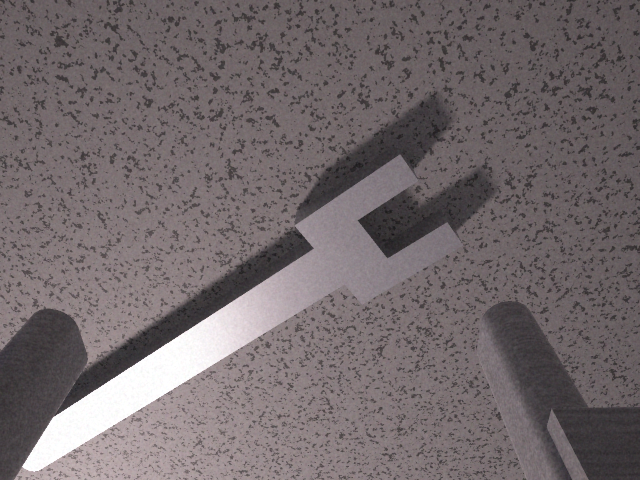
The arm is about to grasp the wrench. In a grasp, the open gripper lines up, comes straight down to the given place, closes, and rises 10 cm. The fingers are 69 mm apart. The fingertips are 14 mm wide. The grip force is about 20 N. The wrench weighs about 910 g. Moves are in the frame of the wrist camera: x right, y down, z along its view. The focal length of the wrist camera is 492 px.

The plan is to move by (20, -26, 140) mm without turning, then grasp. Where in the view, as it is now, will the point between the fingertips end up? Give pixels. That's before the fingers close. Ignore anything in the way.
(347, 219)

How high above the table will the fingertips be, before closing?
7 mm

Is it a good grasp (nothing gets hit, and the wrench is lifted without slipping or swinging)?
No

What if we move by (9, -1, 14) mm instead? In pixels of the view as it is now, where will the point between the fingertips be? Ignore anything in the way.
(327, 316)

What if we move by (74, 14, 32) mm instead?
(595, 365)

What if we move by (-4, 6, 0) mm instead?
(257, 368)
